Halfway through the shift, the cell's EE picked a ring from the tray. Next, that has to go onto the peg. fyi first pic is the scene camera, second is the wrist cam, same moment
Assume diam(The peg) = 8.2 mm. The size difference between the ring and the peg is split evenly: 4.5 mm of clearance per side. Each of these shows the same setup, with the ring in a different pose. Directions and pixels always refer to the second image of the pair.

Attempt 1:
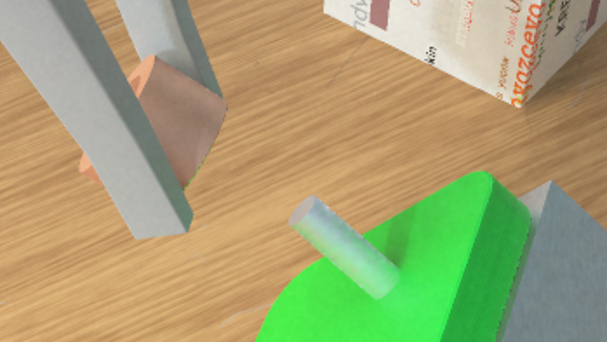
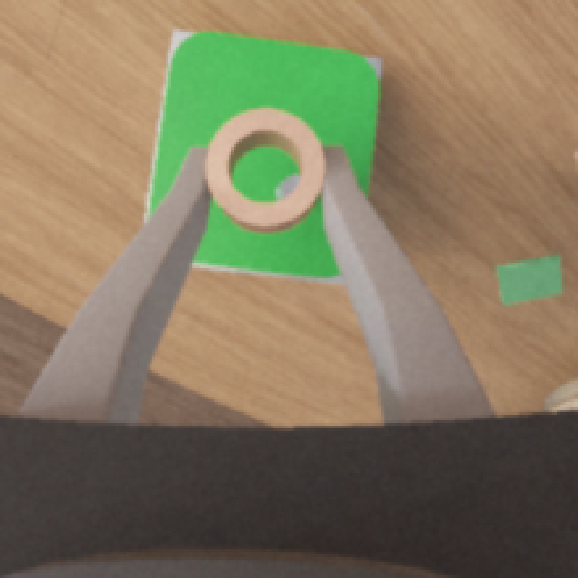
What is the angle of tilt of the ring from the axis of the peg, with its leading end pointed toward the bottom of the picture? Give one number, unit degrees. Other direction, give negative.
7.0
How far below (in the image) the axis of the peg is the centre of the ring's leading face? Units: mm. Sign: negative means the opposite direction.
-0.9
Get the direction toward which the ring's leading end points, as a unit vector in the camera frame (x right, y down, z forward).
[0.01, 0.24, 0.97]

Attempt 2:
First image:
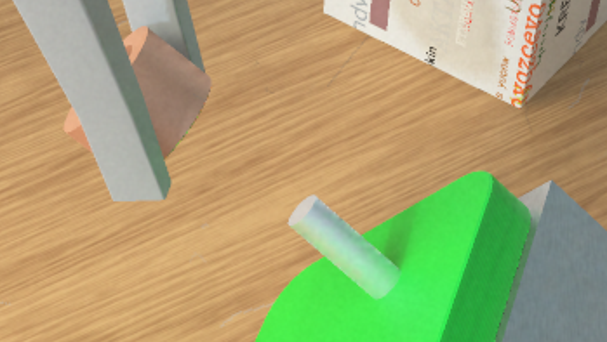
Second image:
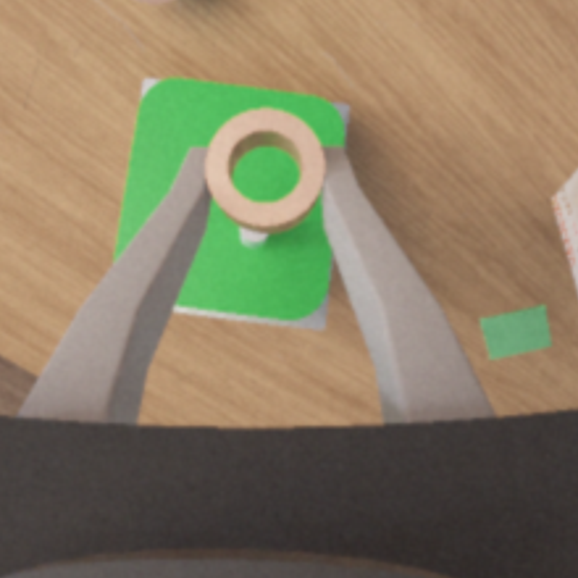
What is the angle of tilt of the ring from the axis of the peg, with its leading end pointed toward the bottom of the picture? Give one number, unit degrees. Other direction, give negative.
0.7
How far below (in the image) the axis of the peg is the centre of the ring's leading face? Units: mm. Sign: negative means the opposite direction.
-8.4
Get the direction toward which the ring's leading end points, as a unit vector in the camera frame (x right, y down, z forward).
[0.01, 0.24, 0.97]

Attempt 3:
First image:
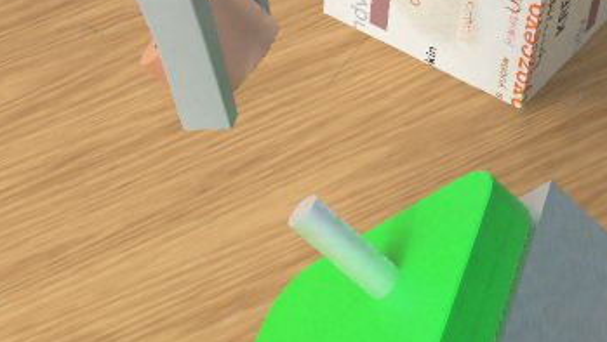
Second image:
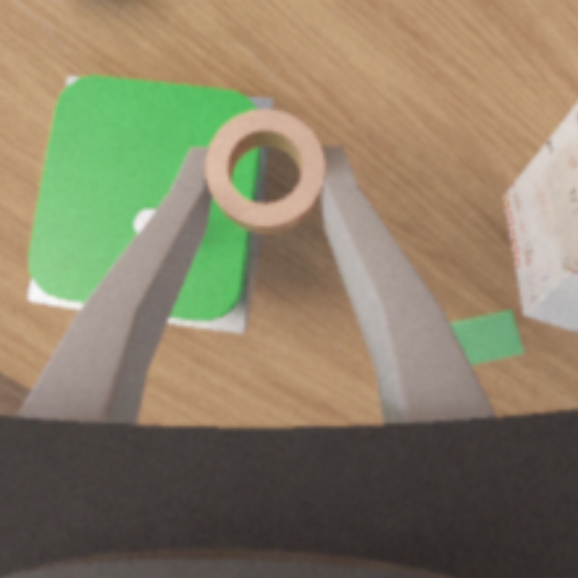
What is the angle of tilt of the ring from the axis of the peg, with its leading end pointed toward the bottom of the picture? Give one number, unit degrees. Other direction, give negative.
0.0
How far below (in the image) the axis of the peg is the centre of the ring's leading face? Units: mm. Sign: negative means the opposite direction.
-8.4
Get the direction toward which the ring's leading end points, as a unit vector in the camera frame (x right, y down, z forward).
[0.01, 0.24, 0.97]

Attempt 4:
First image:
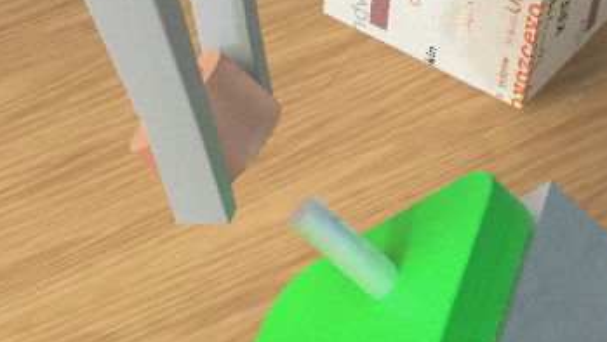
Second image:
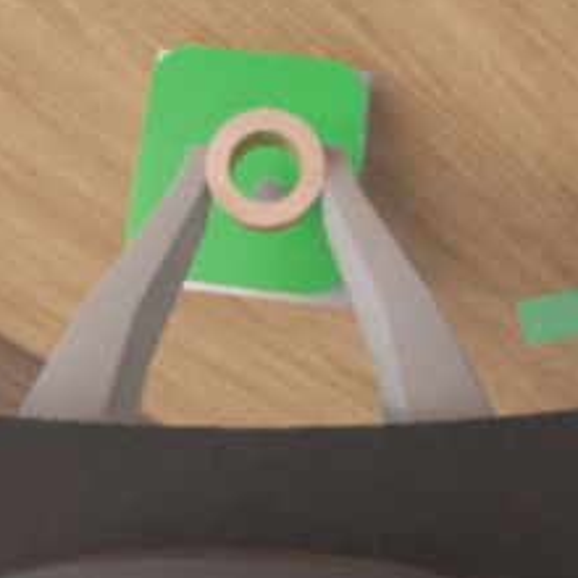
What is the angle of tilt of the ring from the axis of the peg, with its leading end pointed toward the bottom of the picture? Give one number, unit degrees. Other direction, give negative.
0.0
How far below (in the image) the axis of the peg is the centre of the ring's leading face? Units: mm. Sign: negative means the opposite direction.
0.0
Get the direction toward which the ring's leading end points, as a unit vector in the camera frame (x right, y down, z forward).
[0.01, 0.24, 0.97]

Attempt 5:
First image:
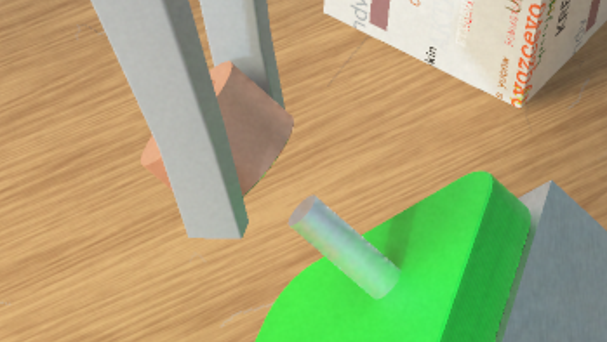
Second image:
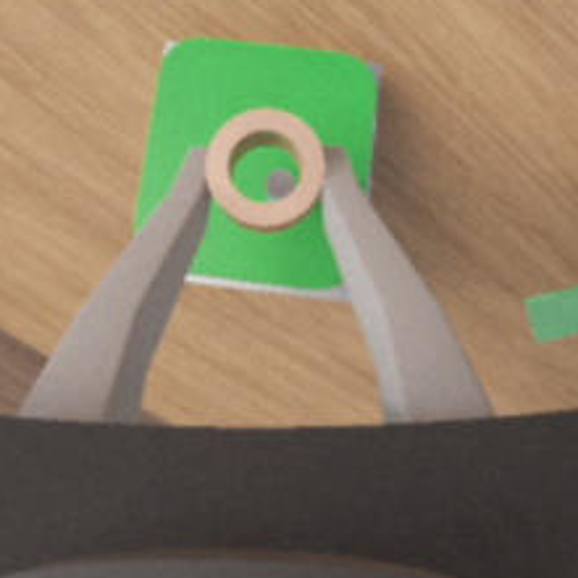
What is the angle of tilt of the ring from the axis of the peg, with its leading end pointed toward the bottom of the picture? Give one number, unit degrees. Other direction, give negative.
0.0
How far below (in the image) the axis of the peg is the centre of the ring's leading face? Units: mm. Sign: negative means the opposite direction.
1.7
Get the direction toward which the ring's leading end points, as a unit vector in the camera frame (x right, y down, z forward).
[0.01, 0.24, 0.97]
